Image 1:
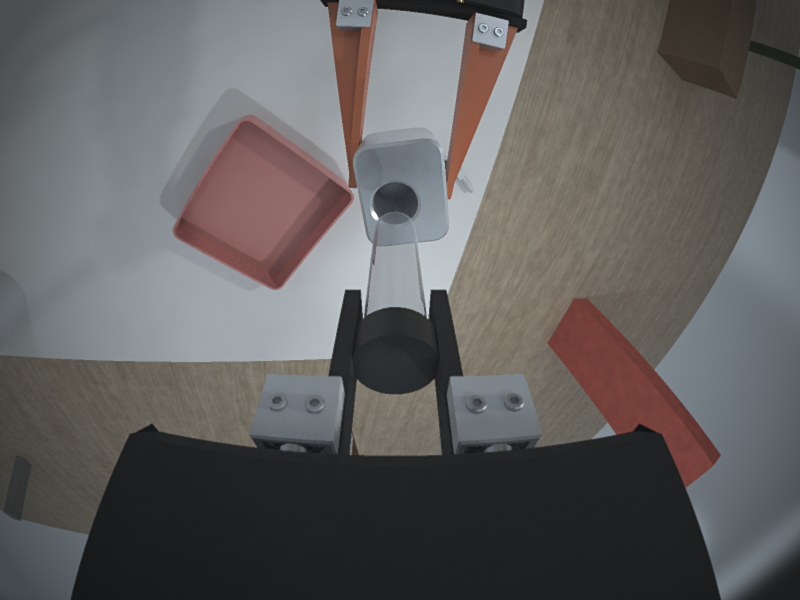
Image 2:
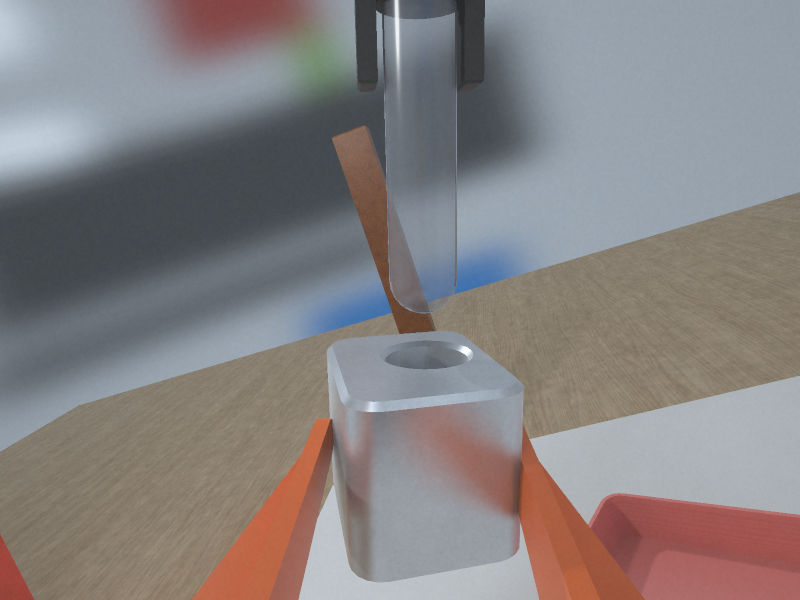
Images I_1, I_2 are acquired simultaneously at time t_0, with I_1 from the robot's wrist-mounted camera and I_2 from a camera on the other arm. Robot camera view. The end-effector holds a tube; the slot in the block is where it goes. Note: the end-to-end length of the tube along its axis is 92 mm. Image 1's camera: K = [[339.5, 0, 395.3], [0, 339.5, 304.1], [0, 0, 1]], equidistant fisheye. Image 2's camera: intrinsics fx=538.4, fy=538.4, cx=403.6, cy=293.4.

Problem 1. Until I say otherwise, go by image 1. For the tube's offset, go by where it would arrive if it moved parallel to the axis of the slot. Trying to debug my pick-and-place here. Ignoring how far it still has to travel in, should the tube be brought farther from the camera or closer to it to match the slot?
Closer
